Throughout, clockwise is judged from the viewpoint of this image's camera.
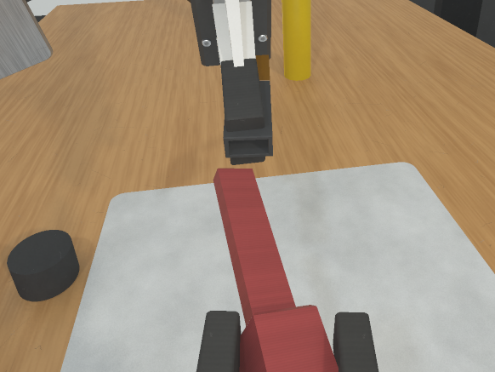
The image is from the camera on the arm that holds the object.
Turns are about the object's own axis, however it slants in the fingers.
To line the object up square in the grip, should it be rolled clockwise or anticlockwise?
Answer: anticlockwise
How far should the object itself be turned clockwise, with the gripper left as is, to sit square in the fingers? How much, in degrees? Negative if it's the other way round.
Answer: -21.6
